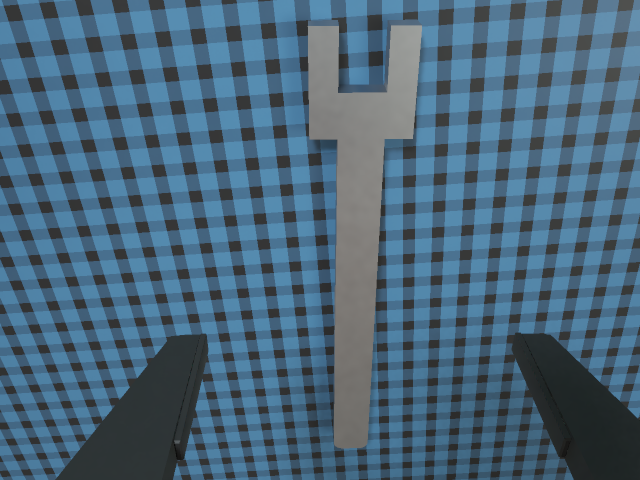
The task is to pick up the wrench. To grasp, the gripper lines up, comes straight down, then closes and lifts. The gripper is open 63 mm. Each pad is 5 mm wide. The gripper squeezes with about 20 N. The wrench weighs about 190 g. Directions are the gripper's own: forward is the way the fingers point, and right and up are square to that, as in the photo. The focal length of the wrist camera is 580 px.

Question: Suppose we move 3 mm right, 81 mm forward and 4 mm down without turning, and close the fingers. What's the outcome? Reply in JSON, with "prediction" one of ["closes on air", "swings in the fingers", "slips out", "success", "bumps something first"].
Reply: {"prediction": "success"}

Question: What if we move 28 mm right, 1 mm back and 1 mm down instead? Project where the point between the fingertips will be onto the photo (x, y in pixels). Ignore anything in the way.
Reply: [497, 349]

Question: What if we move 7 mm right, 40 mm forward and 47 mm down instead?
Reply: [366, 372]

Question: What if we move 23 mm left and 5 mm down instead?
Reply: [248, 361]

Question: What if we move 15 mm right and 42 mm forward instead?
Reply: [404, 238]

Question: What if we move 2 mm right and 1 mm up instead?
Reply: [371, 338]

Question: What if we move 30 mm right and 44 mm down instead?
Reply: [475, 479]
